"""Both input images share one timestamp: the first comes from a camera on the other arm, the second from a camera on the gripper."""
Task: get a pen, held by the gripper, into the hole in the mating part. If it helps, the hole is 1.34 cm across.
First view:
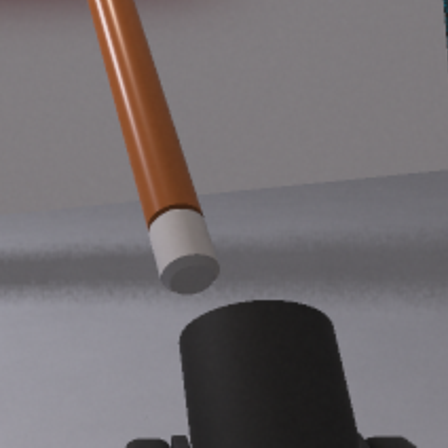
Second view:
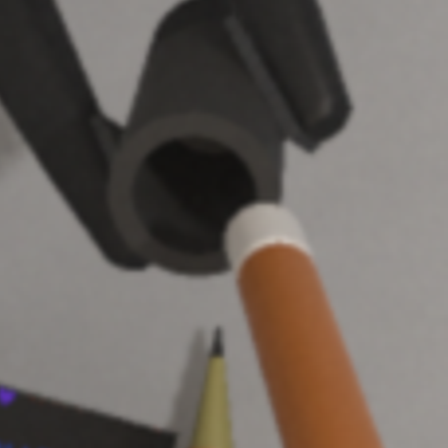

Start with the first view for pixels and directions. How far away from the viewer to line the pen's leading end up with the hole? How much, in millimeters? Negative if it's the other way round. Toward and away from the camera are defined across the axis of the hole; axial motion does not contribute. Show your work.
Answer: The first view: leading end at (192, 280), hole at (255, 337)
The second view: leading end at (262, 235), hole at (194, 195)
Let g be the gap along the axis, d the offset away from the first view's camera, and s the offset to the right in the first view
s ≈ -6.8 mm
In the first view it looks 7.7 mm out along the axis: 0.9 g - 0.43 d - 0.01 s = 7.7
In the second view it looks 2.6 mm out along the axis: 0.37 g + 0.74 d + 0.56 s = 2.6
Solving: g = 10.2 mm, d = 3.6 mm
=> -3.6

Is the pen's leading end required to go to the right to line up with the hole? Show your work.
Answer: Leading end at (192, 280), hole at (255, 337)
Gap along the axis ≈ 10.1 mm
Pushed straight in, it lands at (202, 355)
Its miss has a component of 55.9 px to the left
Scale that way ≈ 8.28 px/mm
Offset = 55.9 / 8.28 = 6.8 mm
=> yes

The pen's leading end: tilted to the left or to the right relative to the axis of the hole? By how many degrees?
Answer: 8° right

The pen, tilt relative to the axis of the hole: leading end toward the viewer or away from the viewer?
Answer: toward
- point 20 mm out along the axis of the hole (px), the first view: (231, 194)
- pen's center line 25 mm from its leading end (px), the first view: (152, 142)
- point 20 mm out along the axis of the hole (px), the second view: (180, 271)
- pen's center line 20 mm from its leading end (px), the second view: (295, 334)
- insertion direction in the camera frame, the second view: [0.15, -0.19, 0.97]
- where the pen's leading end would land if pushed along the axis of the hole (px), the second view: (266, 198)

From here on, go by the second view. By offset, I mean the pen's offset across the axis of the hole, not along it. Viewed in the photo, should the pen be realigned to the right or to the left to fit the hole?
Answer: Left

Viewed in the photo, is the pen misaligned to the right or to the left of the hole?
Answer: Right
